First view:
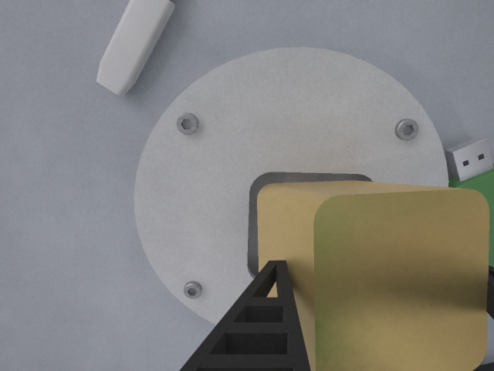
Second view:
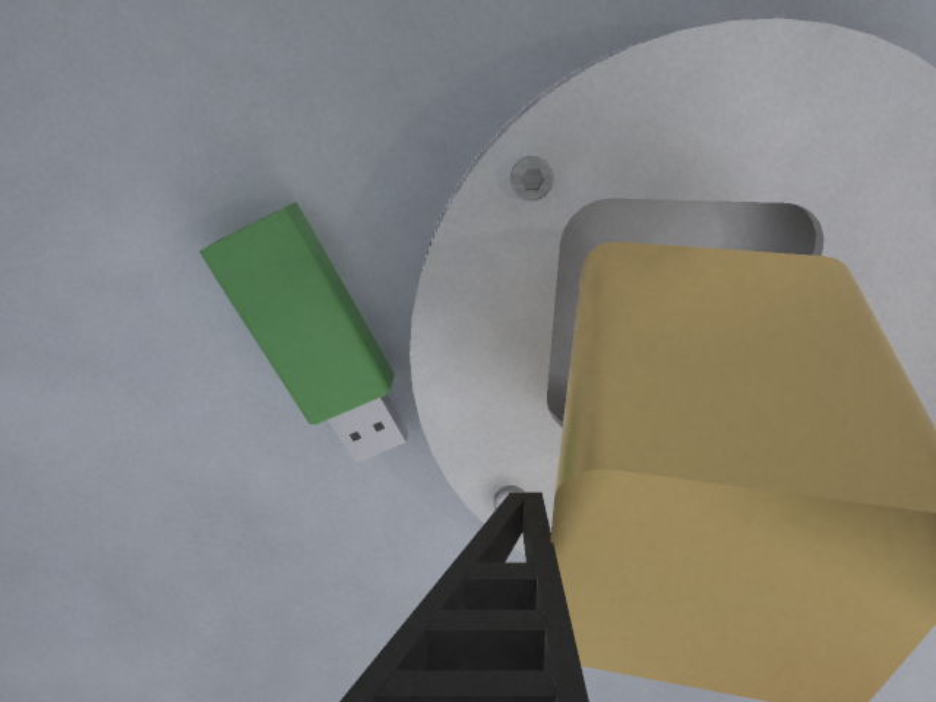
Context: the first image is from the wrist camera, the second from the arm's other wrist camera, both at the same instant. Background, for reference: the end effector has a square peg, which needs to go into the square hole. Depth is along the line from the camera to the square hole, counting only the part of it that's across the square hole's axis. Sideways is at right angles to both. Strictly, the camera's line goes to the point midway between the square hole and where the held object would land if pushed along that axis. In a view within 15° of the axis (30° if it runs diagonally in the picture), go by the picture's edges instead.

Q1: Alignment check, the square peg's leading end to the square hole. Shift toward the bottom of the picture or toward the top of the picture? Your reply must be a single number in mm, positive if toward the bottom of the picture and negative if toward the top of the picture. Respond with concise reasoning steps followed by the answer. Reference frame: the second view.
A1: Leading end at (692, 353), square hole at (677, 327)
Gap along the axis ≈ 8.3 mm
Pushed straight in, it lands at (676, 334)
Its miss has a component of 7.0 px toward the bottom of the picture
Scale that way ≈ 5.41 px/mm
Offset = 7.0 / 5.41 = 1.3 mm
Answer: -1.3

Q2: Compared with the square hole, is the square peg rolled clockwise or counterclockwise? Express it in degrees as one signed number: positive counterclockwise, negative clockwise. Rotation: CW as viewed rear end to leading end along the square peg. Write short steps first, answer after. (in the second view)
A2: Across its leading end, its midline runs from (574, 341) to (819, 365)
Matched to the square hole, that would run from (574, 339) to (818, 368)
So it's rolled about 2° counterclockwise
Answer: +2

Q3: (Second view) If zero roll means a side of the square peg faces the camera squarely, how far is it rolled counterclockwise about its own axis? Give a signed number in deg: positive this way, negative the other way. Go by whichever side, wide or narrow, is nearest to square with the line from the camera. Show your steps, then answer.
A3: Across its leading end, its midline runs from (574, 341) to (819, 365)
Square to the camera, that would run from (575, 366) to (825, 338)
So it's rolled about 16° clockwise
Answer: -16

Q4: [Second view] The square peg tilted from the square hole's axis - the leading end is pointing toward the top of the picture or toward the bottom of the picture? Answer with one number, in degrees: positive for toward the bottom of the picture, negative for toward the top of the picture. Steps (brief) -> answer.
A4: Leading end at (692, 353)
30 mm back along its center line: (711, 500)
If it were straight, that would be at (778, 453)
The difference has a component of 55.5 px toward the bottom of the picture
At about 7.08 px/mm, that's 55.5 / 7.08 = 7.8 mm
Its rear end leans asin(7.8 / 30) = 15° that way, so its leading end points toward the top of the picture
Answer: -15

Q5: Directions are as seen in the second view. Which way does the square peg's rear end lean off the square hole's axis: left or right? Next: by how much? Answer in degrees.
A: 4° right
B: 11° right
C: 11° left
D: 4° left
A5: C
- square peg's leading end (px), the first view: (314, 240)
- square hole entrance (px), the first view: (309, 232)
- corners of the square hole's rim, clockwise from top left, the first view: (250, 171), (380, 174), (362, 285), (246, 283)
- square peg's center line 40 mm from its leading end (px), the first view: (392, 281)
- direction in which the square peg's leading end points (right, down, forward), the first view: [-0.20, -0.05, 0.98]
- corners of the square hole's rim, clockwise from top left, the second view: (563, 196), (834, 204), (774, 438), (543, 433)
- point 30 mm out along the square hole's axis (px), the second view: (750, 410)
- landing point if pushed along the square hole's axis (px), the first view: (310, 228)
